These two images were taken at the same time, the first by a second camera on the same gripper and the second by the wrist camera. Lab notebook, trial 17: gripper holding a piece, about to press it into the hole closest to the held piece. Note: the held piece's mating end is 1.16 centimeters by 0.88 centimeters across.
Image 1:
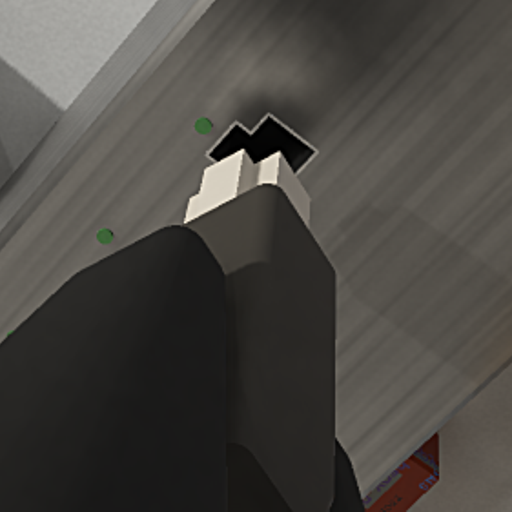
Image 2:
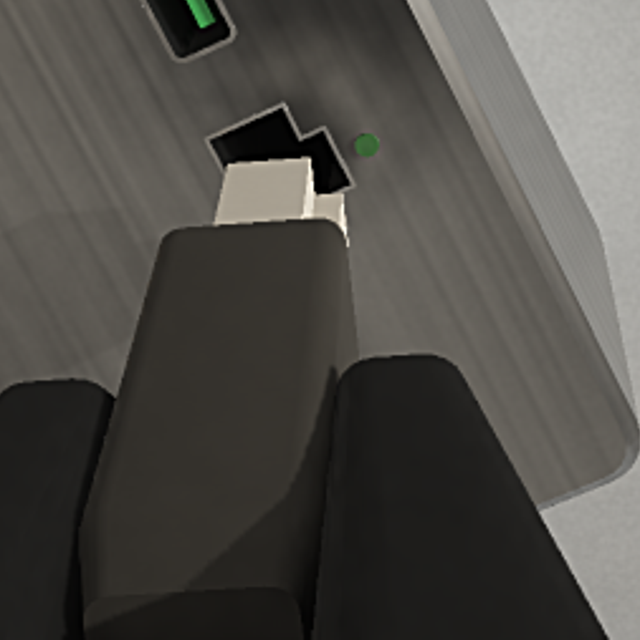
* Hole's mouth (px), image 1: [260, 168]
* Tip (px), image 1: [250, 197]
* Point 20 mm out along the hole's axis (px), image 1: [238, 257]
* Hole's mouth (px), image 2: [277, 184]
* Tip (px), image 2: [277, 224]
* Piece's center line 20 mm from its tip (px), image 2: [257, 353]
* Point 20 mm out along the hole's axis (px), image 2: [253, 281]
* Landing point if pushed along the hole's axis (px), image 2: [286, 186]
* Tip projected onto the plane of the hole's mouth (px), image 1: [259, 162]

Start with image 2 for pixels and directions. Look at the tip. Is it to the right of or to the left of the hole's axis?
Right

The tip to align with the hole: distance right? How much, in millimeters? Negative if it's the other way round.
-0.8

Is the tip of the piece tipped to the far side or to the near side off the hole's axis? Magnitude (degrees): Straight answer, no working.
4° to the near side

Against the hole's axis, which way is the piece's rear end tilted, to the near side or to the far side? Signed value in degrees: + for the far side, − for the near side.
4

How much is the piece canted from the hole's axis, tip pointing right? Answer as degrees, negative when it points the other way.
-2

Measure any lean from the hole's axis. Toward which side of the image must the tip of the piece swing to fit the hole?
Right

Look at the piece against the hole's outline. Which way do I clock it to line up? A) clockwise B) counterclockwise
B
